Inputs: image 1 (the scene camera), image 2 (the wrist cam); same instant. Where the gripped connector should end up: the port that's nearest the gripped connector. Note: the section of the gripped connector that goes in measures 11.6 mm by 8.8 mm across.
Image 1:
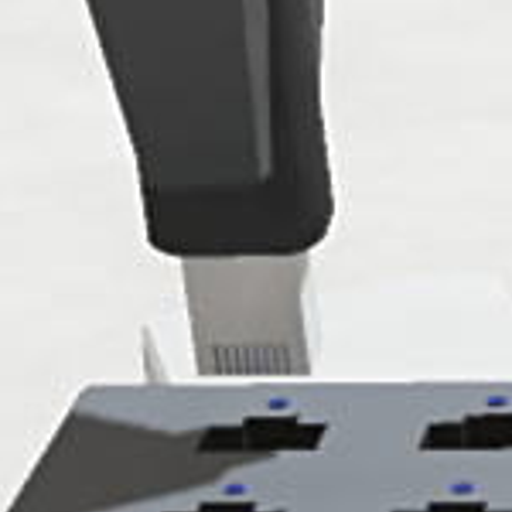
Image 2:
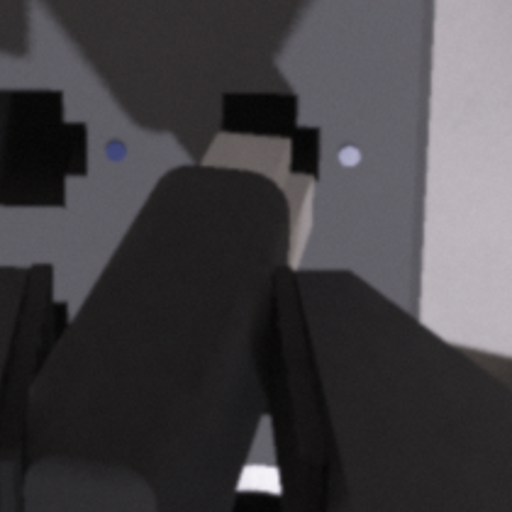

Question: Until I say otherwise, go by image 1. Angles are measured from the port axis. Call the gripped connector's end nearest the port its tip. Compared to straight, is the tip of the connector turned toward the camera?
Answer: No
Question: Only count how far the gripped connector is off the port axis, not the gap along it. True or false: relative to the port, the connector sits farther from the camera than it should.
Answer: False
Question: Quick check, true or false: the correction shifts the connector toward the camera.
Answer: False
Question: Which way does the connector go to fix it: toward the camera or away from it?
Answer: Away from the camera, 0.7 mm.
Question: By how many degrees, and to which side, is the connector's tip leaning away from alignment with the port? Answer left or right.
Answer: 2 degrees, right
